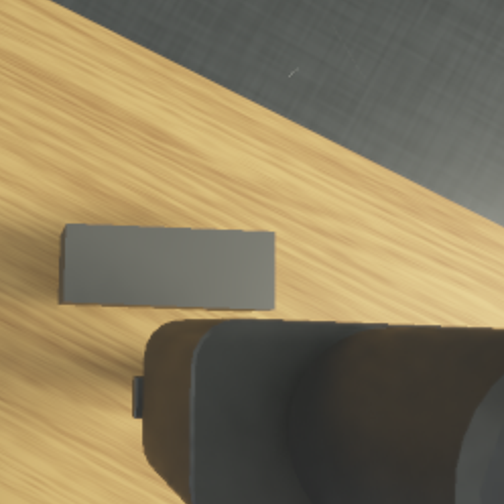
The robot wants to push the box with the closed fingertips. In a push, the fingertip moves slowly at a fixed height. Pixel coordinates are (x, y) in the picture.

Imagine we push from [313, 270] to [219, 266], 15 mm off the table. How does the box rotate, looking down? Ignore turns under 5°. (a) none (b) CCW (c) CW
a
